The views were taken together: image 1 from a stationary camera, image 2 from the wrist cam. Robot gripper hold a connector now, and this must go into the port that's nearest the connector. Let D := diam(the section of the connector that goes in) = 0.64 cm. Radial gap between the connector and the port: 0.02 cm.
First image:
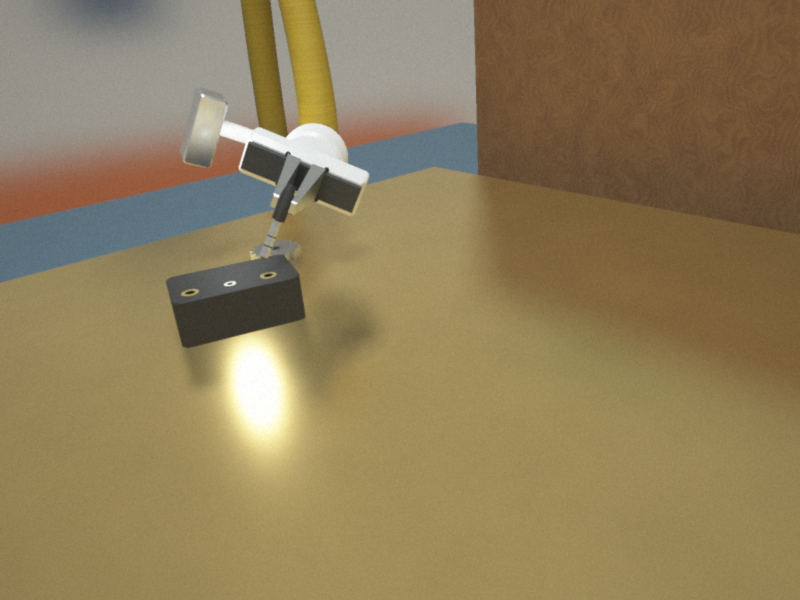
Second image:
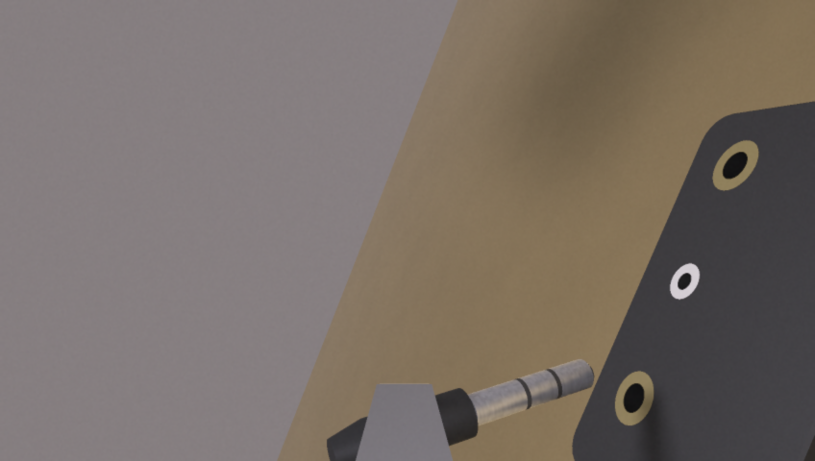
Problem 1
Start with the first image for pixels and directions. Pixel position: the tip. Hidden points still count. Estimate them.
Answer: (263,258)

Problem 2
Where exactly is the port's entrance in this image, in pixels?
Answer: (268,275)

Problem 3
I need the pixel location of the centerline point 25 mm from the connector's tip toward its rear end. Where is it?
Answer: (275,226)

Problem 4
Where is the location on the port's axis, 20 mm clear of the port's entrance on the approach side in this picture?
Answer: (263,250)

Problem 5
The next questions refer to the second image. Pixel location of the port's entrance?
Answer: (633,398)

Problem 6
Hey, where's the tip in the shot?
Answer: (587,372)

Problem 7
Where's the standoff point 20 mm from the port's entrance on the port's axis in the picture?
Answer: (558,366)

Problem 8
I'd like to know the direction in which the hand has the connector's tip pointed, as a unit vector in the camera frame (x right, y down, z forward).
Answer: [0.91, -0.18, 0.36]

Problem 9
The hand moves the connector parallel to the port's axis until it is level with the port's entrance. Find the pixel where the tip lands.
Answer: (638,393)

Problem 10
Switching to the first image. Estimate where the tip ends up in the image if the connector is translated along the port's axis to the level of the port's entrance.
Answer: (266,275)

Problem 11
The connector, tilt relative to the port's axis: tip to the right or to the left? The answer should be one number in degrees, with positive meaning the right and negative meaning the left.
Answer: -31

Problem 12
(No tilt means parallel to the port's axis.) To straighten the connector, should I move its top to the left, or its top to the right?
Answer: Top to the left

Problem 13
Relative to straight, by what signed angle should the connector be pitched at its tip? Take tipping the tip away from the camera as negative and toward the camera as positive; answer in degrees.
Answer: -18°

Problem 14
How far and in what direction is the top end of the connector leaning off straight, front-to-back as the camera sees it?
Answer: 18° away from the camera

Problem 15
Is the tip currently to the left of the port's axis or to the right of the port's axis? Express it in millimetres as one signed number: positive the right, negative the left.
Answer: -1.4

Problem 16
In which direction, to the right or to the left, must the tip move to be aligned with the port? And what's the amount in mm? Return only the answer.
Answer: 1.4 mm right
